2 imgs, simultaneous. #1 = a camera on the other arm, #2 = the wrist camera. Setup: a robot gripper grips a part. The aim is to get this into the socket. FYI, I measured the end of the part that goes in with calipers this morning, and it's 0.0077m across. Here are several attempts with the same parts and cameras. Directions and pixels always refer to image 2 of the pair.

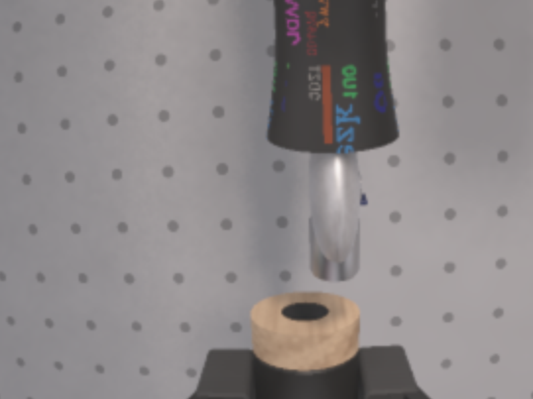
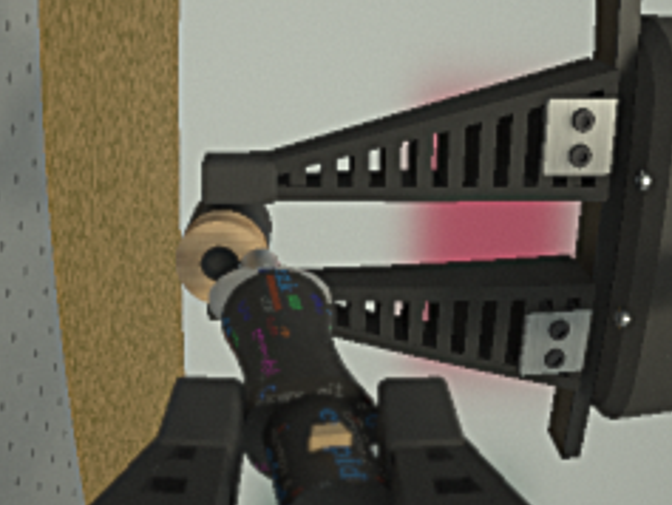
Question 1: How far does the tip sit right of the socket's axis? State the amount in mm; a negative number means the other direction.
+7.7
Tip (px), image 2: (259, 265)
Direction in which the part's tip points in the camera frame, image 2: [-0.17, -0.26, 0.95]

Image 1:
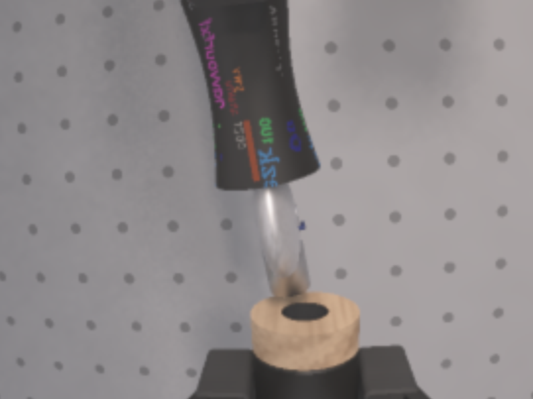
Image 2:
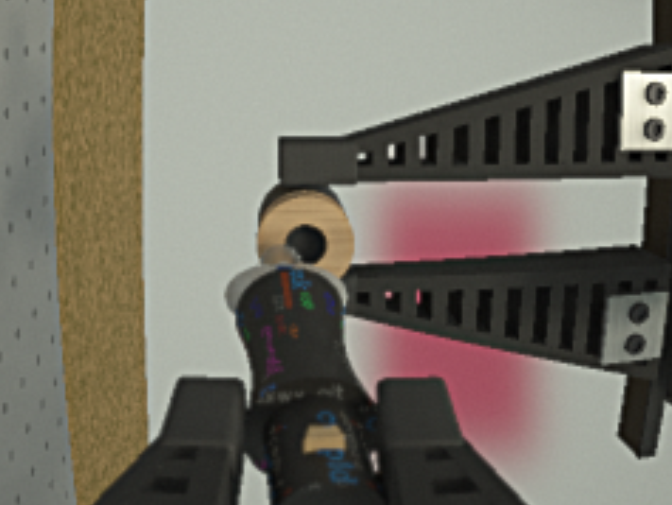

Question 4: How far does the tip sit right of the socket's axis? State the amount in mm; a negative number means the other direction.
-5.5
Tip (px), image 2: (279, 261)
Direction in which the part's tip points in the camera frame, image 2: [-0.10, -0.27, 0.96]

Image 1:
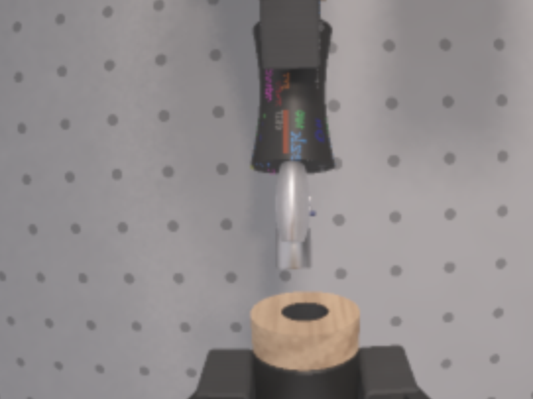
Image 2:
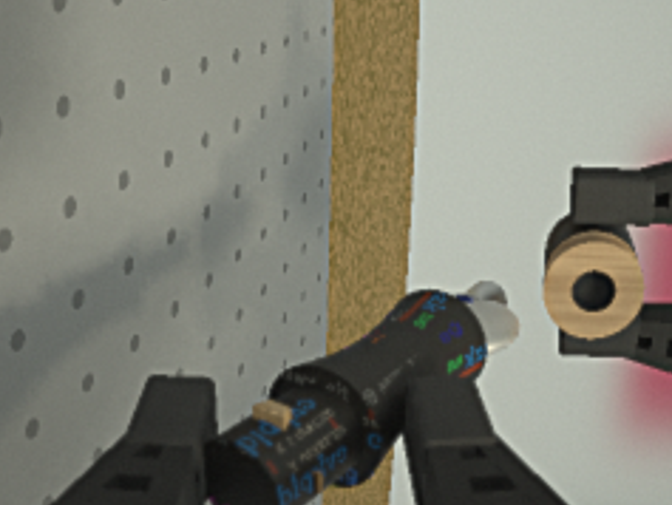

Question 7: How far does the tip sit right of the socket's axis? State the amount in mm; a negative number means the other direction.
-20.0
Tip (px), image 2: (489, 298)
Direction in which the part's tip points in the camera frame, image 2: [0.60, -0.15, 0.78]

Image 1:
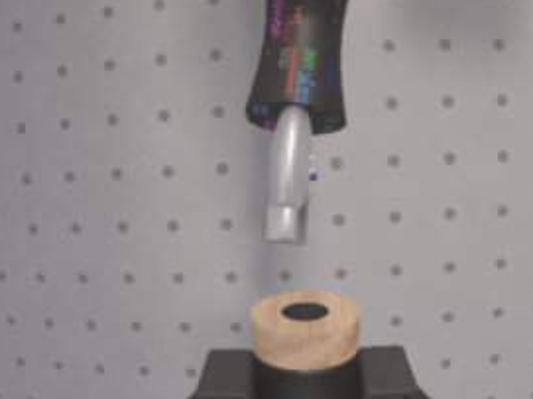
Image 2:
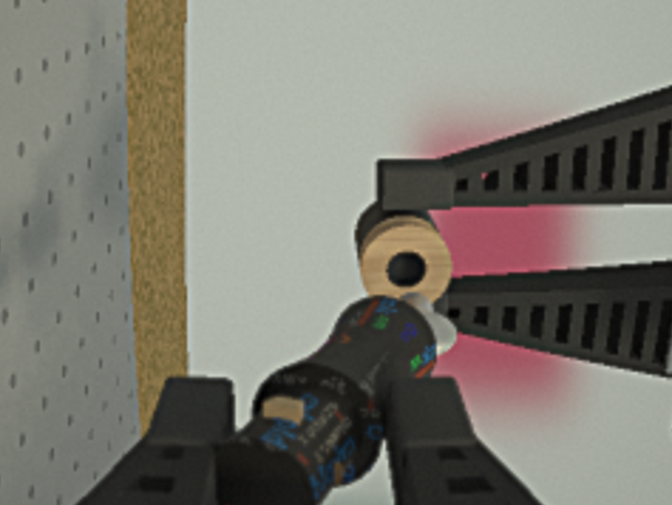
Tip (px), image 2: (414, 310)
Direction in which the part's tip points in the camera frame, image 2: [0.38, -0.08, 0.92]

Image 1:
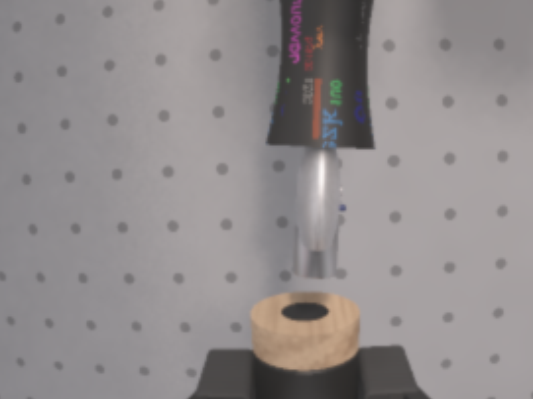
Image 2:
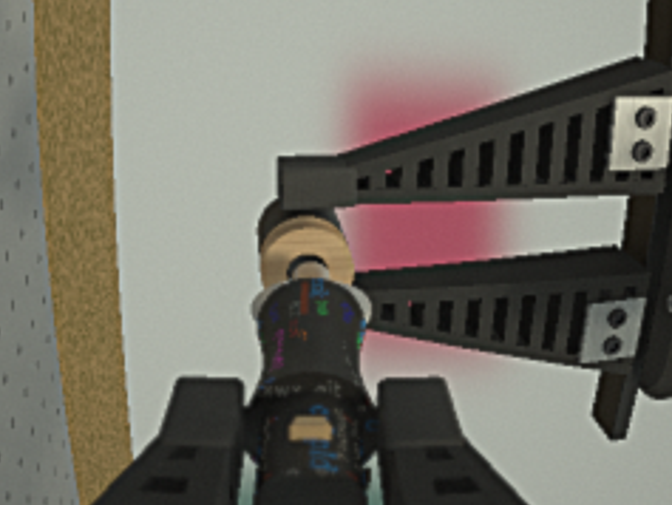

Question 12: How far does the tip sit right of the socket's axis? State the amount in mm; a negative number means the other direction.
+0.4
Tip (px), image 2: (311, 279)
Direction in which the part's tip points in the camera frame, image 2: [0.02, -0.19, 0.98]
